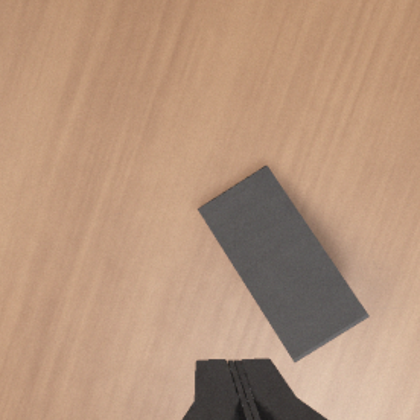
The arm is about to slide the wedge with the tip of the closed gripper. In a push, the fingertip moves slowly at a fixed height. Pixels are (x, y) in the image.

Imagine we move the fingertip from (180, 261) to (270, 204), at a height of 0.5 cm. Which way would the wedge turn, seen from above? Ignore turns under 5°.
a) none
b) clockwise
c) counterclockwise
b
